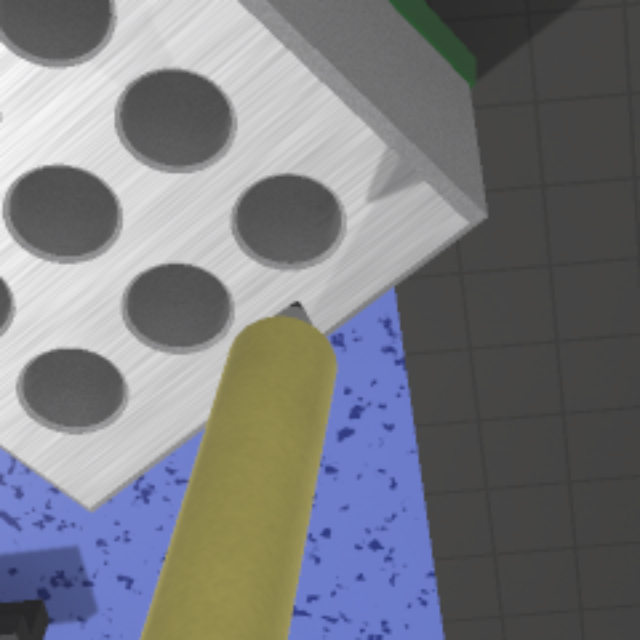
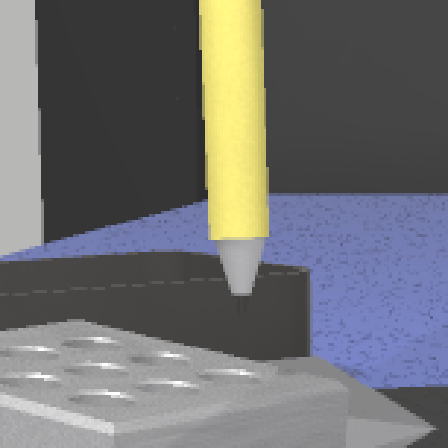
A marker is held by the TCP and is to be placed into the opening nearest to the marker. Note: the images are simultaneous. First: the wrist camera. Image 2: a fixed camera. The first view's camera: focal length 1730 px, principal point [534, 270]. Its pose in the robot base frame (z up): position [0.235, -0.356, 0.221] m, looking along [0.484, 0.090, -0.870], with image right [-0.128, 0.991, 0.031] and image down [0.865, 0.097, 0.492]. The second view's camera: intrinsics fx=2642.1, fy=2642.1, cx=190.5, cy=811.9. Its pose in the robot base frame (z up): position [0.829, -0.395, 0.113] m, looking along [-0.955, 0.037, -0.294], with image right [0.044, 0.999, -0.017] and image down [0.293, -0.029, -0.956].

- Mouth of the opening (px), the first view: [289, 222]
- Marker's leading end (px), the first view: [296, 306]
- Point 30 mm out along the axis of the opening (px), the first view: [283, 383]
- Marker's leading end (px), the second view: [242, 312]
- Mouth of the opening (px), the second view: [230, 376]
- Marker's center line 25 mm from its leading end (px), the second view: [237, 174]
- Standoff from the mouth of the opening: 12.5 mm
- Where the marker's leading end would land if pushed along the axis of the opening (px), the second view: [237, 379]
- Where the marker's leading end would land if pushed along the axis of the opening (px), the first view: [298, 243]

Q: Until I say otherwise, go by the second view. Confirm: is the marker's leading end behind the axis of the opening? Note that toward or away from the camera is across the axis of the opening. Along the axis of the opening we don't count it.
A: No

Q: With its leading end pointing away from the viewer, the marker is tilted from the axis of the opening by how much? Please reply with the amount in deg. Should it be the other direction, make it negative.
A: -8

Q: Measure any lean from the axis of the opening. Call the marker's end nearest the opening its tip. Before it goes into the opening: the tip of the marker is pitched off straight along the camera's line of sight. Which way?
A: Toward the lens

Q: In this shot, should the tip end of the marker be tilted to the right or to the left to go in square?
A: It should be tilted to the left.

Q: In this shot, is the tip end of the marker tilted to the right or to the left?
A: It's tilted to the right.

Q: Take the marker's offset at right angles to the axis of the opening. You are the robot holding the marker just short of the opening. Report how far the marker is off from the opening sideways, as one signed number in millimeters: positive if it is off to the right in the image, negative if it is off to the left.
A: +1.4 mm

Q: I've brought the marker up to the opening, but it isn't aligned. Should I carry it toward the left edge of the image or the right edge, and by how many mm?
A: The left edge, 1.4 mm

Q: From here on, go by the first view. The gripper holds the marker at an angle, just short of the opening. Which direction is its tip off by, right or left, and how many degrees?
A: Right, 6 degrees

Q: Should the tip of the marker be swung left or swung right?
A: It should be swung left.
